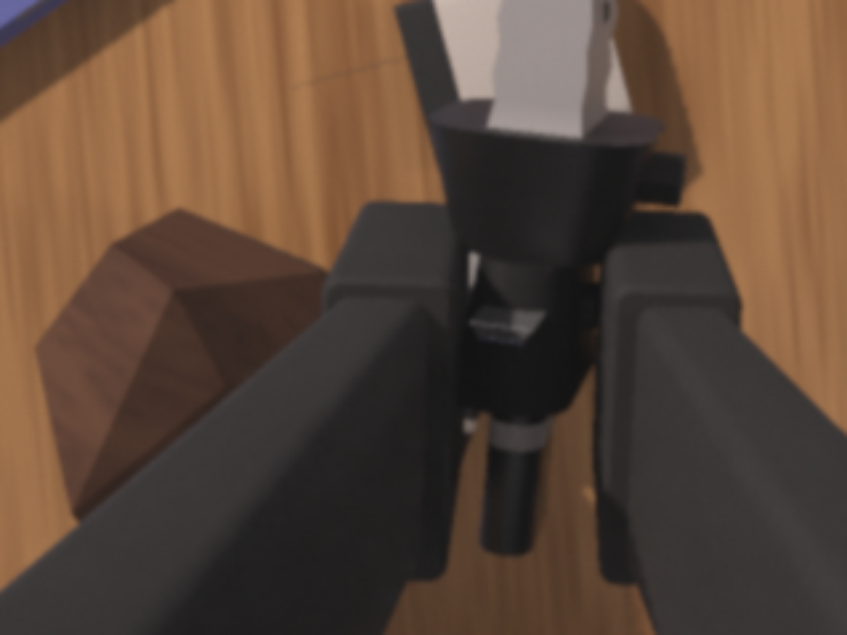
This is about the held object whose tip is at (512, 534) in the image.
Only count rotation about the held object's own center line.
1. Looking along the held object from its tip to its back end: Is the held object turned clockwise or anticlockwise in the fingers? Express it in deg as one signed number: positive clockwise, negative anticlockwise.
-10
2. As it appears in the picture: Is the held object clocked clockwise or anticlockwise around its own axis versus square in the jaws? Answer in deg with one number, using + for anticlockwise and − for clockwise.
-10
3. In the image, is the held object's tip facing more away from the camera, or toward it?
away
